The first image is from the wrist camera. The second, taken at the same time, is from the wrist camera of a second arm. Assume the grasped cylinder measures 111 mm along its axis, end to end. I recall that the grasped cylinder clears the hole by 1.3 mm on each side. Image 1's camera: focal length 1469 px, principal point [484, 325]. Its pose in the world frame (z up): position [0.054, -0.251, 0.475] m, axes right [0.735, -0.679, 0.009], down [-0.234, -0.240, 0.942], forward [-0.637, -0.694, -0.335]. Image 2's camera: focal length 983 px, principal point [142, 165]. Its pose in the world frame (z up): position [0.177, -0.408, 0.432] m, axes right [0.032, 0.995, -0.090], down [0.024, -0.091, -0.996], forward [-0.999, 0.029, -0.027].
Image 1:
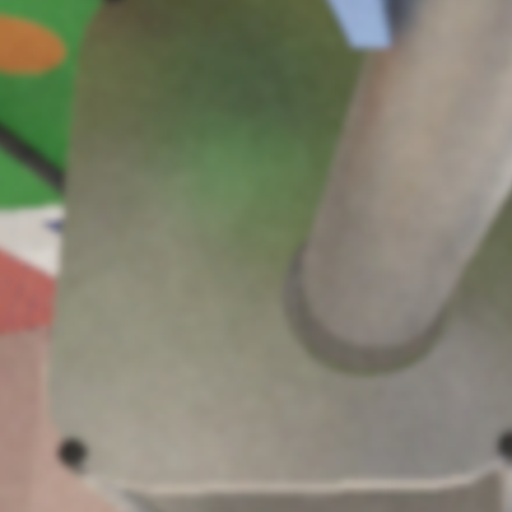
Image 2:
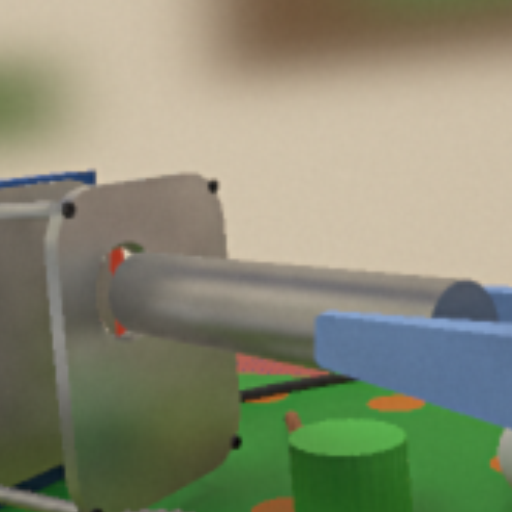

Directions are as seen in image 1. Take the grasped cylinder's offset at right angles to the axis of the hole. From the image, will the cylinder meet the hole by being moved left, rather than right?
Yes

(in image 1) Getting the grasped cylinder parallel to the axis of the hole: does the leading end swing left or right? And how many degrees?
right, 15 deg

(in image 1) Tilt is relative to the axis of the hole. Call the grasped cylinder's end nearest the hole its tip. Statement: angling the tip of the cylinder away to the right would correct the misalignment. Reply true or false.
true
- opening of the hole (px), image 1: [370, 292]
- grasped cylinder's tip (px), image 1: [374, 278]
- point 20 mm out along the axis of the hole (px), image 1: [356, 245]
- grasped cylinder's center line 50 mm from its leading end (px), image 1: [434, 139]
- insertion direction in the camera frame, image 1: [0.03, 0.33, 0.94]
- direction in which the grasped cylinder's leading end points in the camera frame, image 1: [-0.23, 0.34, 0.91]
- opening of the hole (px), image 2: [128, 291]
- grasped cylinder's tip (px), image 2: [142, 292]
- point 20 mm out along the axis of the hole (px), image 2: [182, 293]
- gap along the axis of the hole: 6.4 mm
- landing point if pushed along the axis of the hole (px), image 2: [125, 292]
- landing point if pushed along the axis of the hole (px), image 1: [378, 292]
